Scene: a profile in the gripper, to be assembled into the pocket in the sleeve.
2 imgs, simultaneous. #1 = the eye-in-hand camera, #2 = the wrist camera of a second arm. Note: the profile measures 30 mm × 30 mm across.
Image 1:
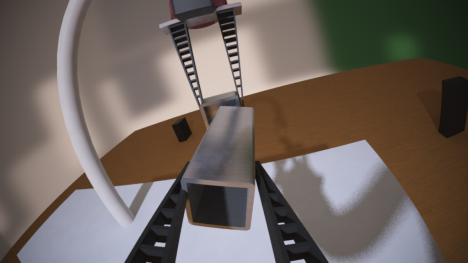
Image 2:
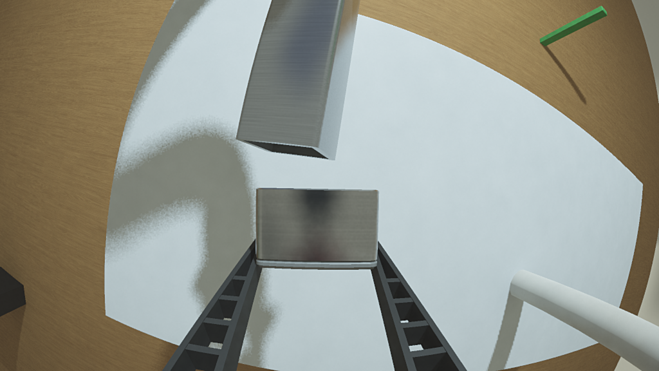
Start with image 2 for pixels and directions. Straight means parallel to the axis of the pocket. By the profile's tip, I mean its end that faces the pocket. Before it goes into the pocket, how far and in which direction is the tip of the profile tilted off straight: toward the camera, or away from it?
2° away from the camera

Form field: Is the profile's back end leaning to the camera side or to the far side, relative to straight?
The back end leans 2° to the camera side.

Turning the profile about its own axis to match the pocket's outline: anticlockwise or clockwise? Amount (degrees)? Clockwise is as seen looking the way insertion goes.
15 degrees anticlockwise

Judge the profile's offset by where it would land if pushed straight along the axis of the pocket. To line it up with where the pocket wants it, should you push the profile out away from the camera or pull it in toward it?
Pull in
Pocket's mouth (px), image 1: (223, 118)
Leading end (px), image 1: (236, 123)
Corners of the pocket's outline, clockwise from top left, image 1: (203, 107), (235, 98), (242, 128), (212, 136)
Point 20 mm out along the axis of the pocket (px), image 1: (223, 125)
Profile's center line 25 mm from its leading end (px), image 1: (233, 134)
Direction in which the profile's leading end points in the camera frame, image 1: [0.10, -0.41, 0.91]
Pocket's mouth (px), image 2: (317, 189)
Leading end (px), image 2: (288, 150)
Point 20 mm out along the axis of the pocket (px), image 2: (318, 134)
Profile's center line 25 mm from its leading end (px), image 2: (300, 86)
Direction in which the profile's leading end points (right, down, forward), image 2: [-0.16, 0.99, 0.00]
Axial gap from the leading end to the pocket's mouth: 1.4 cm
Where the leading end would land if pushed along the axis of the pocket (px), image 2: (287, 189)
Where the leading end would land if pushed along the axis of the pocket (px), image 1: (235, 117)
